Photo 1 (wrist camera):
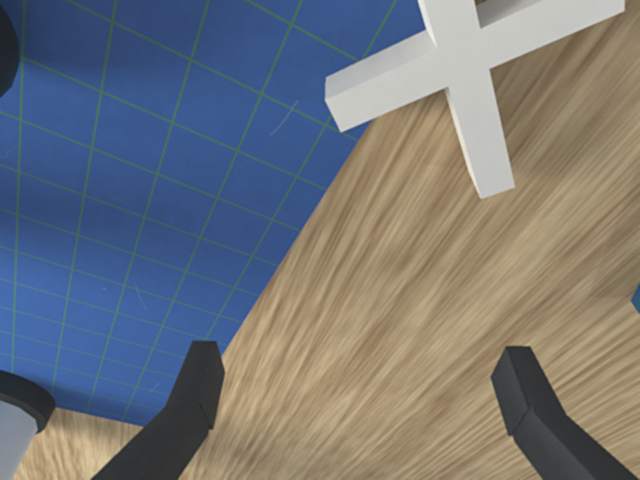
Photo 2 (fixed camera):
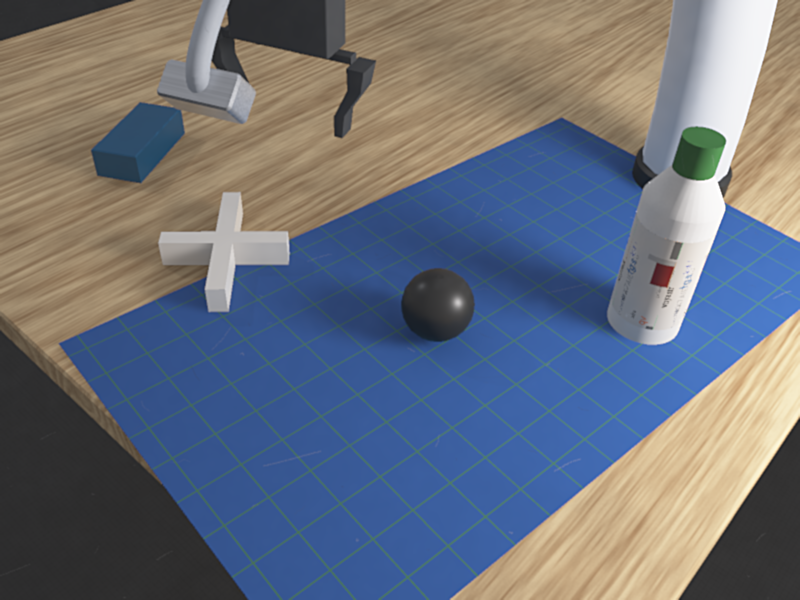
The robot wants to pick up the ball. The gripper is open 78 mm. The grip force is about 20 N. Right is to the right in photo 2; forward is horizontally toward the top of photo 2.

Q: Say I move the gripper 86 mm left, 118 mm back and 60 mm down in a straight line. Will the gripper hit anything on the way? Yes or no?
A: No
